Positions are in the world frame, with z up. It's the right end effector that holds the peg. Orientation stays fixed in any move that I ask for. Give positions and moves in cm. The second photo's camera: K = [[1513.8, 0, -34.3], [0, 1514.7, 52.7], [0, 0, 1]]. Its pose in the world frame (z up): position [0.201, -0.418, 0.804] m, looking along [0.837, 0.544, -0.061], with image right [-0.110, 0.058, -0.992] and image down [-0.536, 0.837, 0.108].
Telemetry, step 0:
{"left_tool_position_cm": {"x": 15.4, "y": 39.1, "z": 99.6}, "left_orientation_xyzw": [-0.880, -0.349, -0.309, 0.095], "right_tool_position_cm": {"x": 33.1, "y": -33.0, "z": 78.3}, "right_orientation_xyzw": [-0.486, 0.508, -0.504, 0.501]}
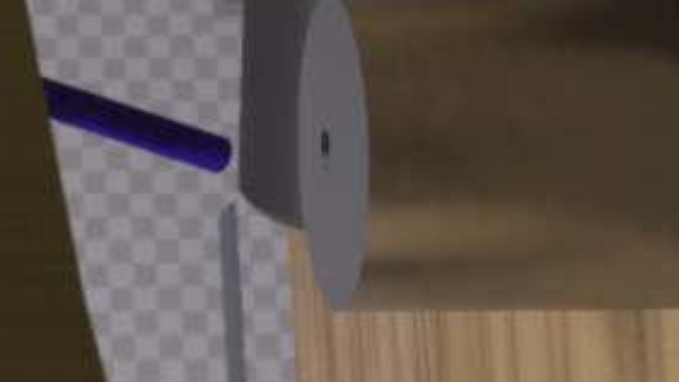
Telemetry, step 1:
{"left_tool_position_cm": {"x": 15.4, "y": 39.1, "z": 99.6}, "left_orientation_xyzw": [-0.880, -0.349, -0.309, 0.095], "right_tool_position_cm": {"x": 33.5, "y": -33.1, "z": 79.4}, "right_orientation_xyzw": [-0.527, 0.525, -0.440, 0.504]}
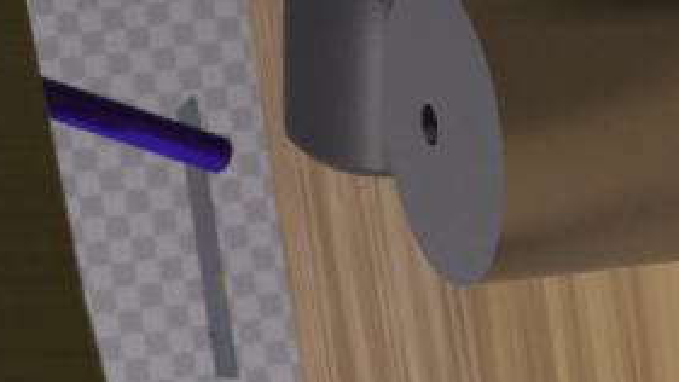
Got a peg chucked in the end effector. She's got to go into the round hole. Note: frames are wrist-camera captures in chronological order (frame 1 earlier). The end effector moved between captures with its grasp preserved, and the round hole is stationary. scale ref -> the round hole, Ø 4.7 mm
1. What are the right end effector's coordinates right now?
{"x": 33.5, "y": -33.1, "z": 79.4}
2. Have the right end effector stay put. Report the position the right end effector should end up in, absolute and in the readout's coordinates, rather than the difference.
{"x": 33.5, "y": -33.1, "z": 79.4}
